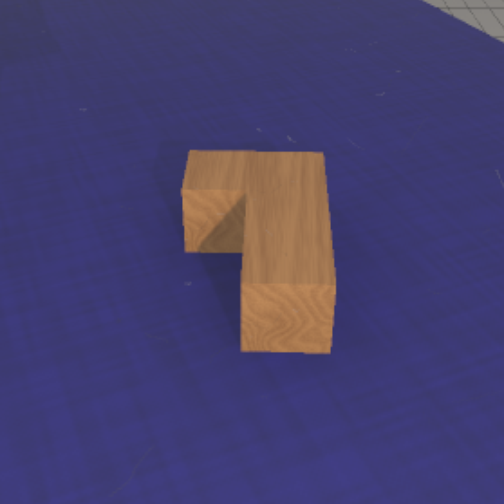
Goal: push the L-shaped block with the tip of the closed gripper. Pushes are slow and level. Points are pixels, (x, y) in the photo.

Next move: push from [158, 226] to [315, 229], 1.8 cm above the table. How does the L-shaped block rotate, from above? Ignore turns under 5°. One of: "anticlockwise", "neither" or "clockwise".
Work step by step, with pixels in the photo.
In the photo, it goes mostly right.
The center of mass is at [269, 232]. Projected to the push's height, it's at [270, 218].
The push's line passes below the center of mass.
Pushing right, below the center of mass, turns it counterclockwise.
Answer: anticlockwise
